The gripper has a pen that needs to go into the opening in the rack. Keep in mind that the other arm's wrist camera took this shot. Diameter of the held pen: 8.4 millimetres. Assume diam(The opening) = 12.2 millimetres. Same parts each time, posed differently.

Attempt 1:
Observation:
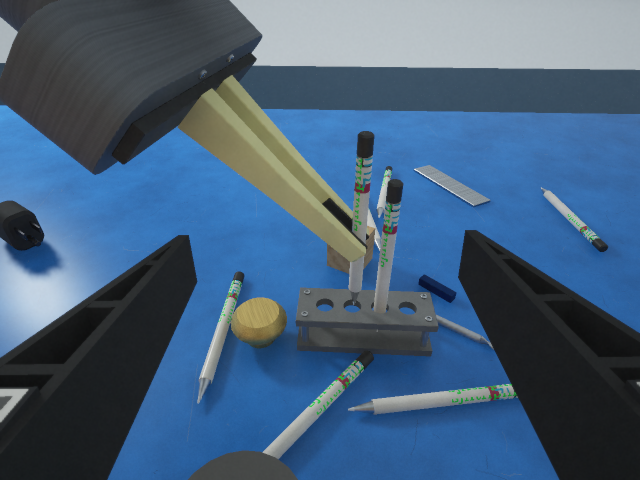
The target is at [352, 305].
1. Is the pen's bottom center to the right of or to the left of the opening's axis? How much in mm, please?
Right, 0.9 mm
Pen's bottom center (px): [353, 304]

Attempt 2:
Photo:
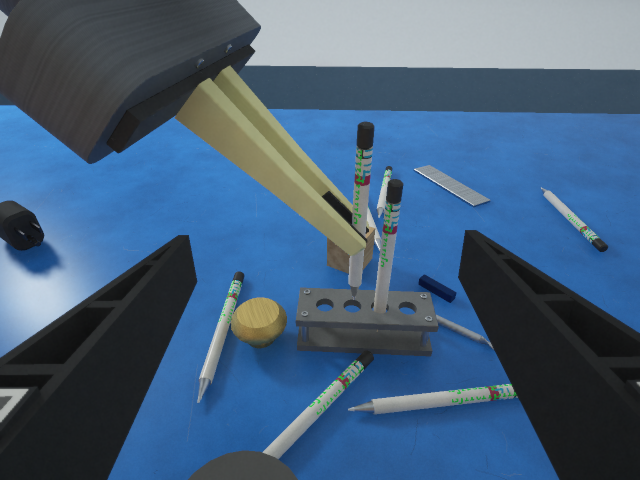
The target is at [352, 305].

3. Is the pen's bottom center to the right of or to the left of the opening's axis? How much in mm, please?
Right, 0.5 mm
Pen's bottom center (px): [353, 299]

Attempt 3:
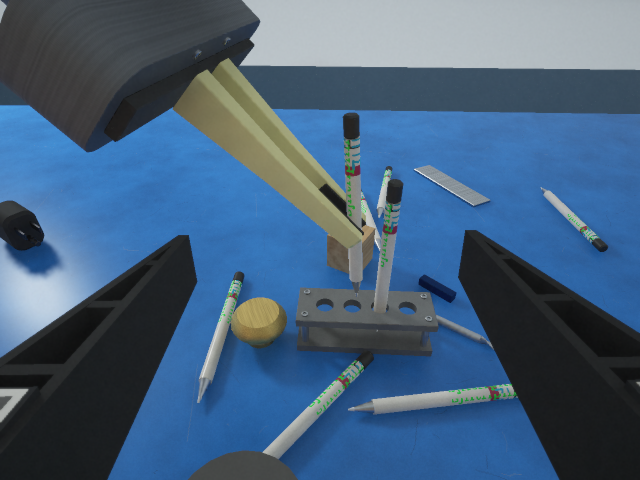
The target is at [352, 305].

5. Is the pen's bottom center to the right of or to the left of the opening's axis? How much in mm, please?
Right, 2.4 mm
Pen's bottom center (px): [356, 296]

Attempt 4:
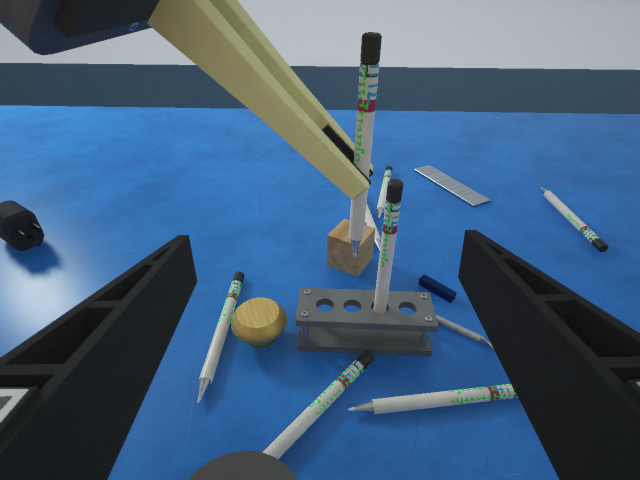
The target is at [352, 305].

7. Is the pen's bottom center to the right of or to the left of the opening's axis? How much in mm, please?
Left, 0.8 mm
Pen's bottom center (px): [354, 257]

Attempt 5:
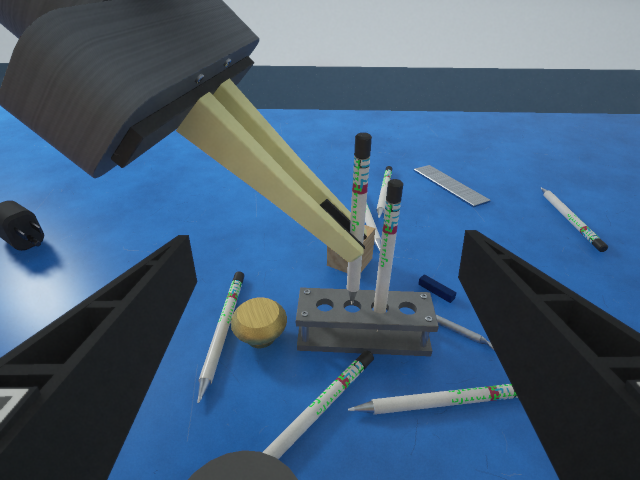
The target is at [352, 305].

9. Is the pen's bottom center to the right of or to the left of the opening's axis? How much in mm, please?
Left, 0.4 mm
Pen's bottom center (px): [351, 304]

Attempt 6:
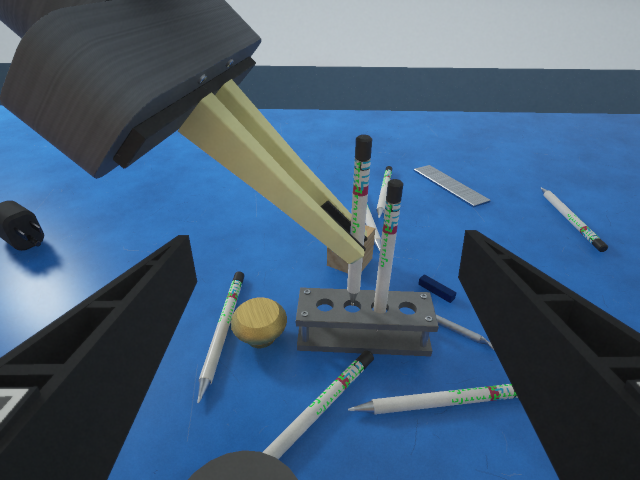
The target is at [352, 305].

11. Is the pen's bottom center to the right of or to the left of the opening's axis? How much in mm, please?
0.0 mm
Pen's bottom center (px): [352, 305]

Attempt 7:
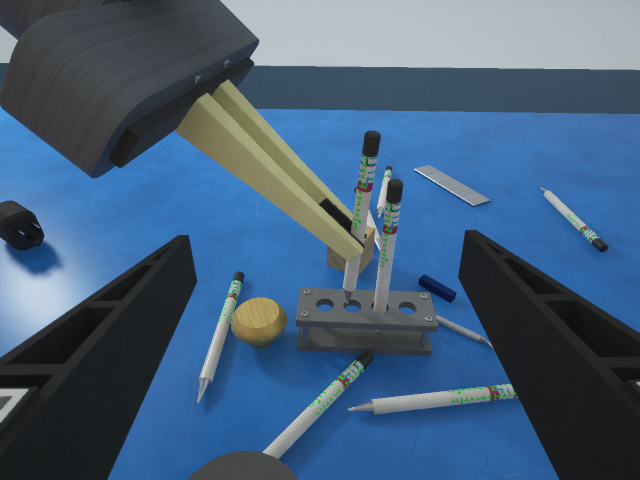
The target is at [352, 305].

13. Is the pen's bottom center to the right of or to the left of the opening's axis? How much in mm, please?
Left, 3.9 mm
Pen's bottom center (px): [346, 303]

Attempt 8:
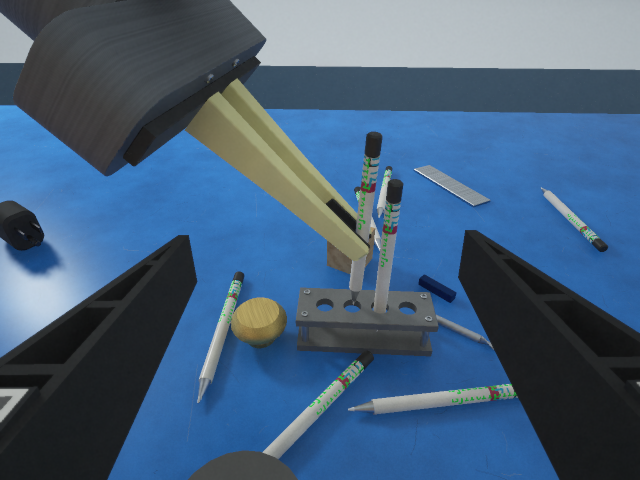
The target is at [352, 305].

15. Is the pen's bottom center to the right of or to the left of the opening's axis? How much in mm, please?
Right, 0.6 mm
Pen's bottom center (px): [353, 304]
